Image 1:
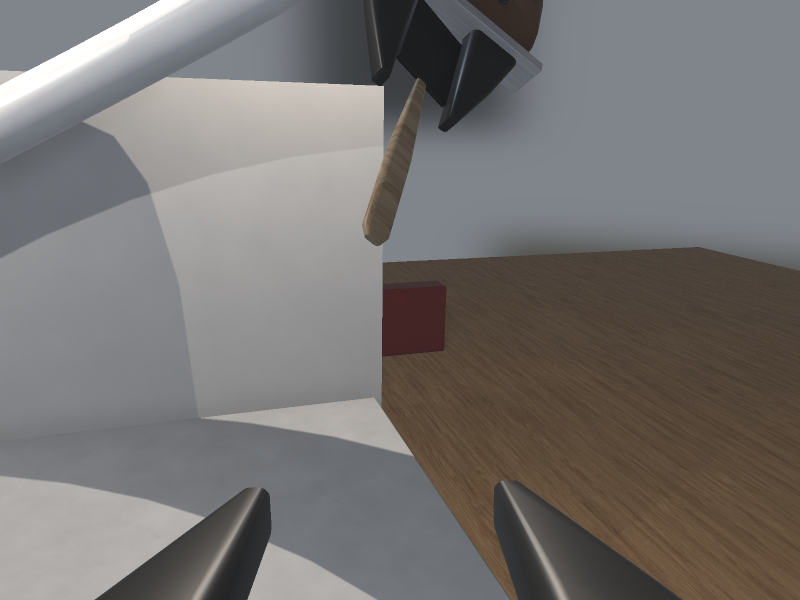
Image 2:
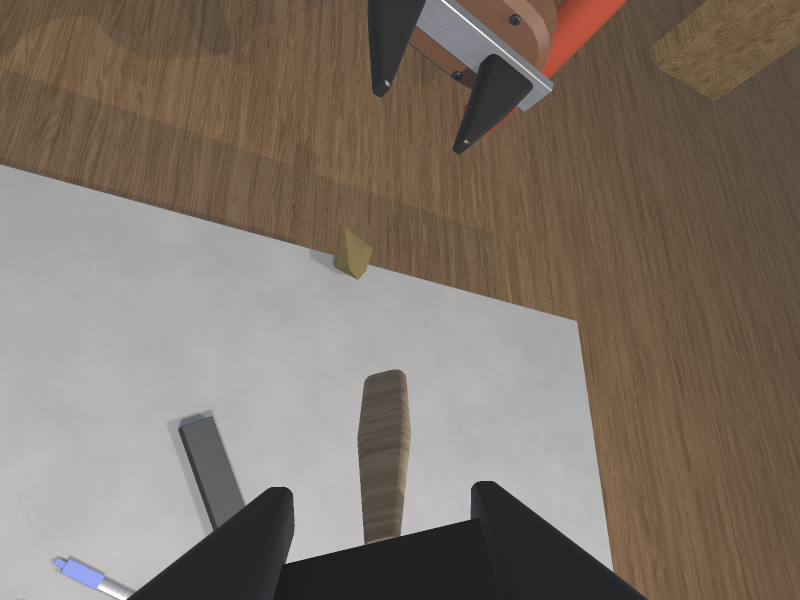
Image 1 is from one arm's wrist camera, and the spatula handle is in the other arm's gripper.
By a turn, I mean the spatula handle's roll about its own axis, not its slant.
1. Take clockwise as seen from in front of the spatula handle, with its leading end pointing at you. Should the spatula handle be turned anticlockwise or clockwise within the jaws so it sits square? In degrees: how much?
13° anticlockwise
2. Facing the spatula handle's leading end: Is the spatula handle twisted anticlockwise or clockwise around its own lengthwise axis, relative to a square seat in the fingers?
clockwise
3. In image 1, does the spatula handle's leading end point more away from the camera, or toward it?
toward
